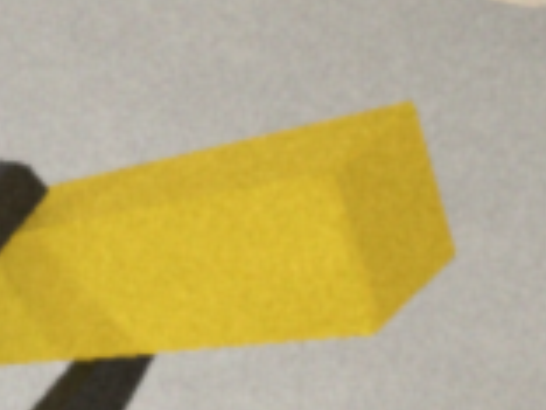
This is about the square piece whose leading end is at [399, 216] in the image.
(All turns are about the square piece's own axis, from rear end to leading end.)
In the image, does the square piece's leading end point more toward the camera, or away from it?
toward
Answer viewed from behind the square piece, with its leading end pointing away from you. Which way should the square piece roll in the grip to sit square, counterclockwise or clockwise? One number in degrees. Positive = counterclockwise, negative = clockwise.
-20.5
